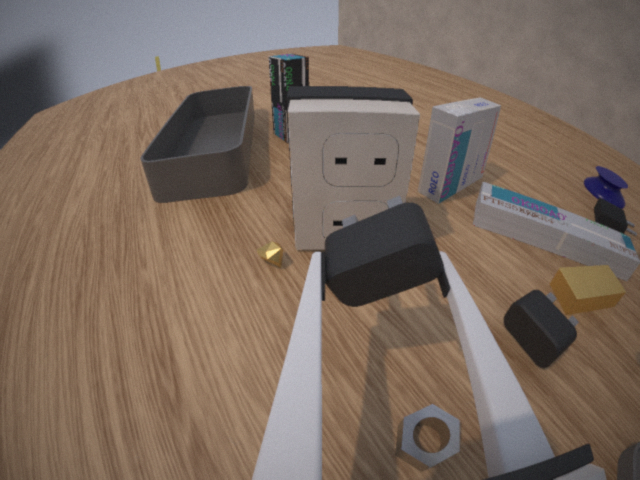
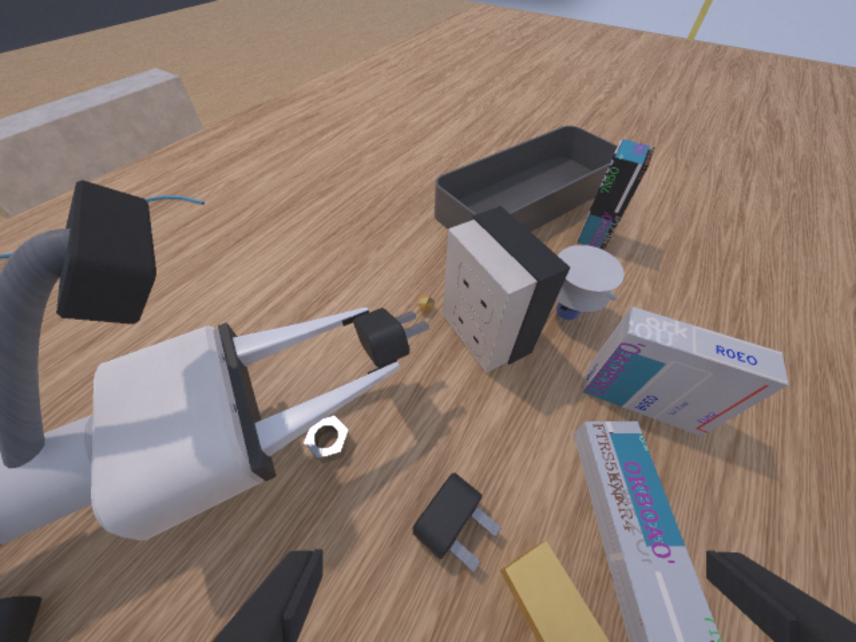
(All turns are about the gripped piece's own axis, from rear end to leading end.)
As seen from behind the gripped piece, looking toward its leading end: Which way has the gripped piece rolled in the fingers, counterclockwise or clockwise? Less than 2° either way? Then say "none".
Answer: counterclockwise
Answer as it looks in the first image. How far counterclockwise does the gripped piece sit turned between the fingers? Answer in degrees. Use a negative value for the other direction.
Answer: 29.1
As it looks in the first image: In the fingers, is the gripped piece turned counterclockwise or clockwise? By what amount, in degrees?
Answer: counterclockwise, 29.1°
